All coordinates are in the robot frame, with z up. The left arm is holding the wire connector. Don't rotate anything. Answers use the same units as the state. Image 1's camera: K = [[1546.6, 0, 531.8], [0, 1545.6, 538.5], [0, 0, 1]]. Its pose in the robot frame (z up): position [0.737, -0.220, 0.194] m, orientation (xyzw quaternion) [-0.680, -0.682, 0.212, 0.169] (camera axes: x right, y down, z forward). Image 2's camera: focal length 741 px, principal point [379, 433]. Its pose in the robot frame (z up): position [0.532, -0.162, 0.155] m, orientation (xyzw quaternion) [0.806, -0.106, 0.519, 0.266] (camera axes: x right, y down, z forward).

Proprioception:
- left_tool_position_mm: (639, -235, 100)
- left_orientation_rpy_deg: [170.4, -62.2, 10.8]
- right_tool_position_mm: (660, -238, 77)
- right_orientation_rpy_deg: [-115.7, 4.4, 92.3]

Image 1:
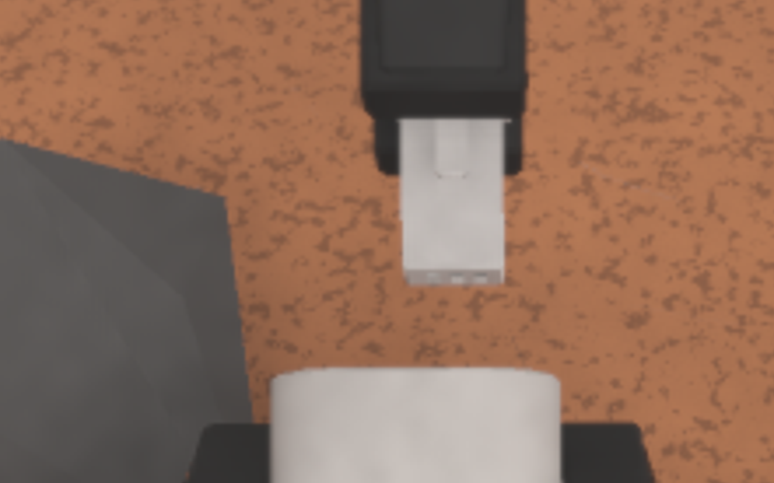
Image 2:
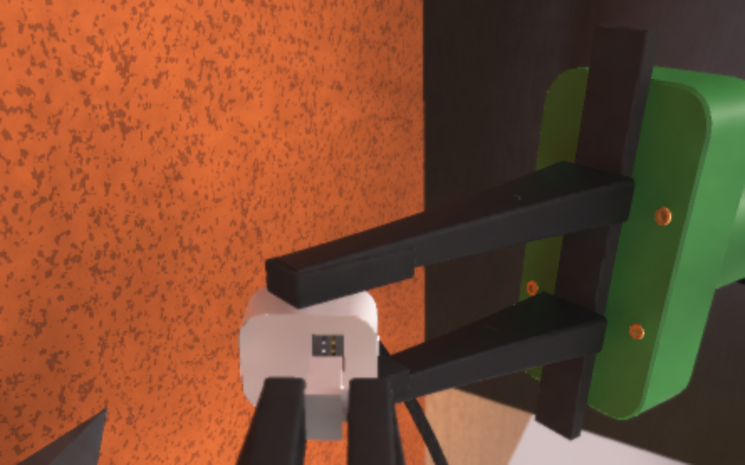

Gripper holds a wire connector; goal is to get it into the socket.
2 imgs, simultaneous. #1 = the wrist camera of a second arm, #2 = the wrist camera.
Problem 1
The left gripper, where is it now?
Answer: (639, -235, 100)
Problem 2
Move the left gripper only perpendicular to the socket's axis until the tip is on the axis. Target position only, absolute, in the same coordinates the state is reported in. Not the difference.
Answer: (639, -235, 100)
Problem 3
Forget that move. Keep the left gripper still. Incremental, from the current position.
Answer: (0, 0, 0)
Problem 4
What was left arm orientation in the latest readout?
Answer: [170.4, -62.2, 10.8]
